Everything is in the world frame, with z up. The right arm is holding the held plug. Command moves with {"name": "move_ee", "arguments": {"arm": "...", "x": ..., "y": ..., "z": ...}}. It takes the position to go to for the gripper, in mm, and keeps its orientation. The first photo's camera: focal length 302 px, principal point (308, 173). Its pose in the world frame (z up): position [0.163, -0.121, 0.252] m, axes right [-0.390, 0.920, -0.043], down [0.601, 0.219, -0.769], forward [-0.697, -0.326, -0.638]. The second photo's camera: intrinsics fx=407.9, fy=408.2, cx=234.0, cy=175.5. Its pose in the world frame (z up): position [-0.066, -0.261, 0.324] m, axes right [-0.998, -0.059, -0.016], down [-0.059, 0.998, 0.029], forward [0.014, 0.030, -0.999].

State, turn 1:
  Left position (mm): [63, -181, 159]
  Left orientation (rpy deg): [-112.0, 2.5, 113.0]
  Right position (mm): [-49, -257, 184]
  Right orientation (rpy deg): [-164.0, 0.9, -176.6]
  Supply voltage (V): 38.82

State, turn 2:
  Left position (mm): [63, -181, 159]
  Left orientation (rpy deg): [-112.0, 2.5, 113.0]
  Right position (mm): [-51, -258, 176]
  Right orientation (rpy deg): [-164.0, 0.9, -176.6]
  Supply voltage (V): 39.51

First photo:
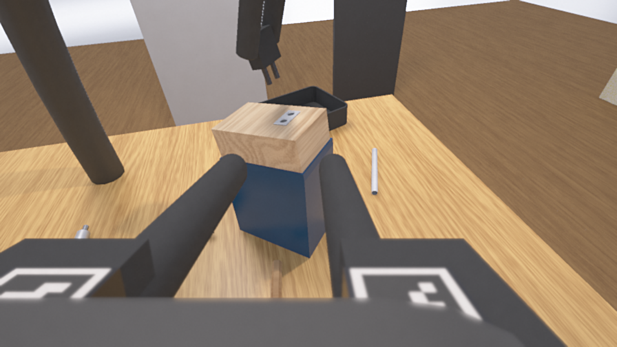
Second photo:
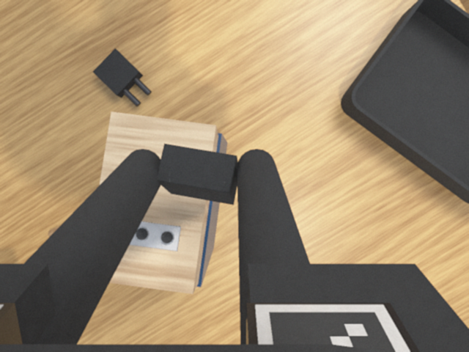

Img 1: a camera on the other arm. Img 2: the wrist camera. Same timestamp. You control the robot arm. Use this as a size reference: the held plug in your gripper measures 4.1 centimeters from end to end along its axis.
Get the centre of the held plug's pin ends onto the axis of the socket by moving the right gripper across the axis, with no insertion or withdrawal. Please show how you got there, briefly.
Now at [-51, -258, 176]
Move by [26, 22, 3]
x: -51 + 26 = -25
y: -258 + 22 = -236
z: 176 + 3 = 179
Answer: {"name": "move_ee", "arguments": {"arm": "right", "x": -25, "y": -236, "z": 179}}
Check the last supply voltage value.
39.51 V
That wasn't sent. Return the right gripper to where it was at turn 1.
{"name": "move_ee", "arguments": {"arm": "right", "x": -49, "y": -257, "z": 184}}
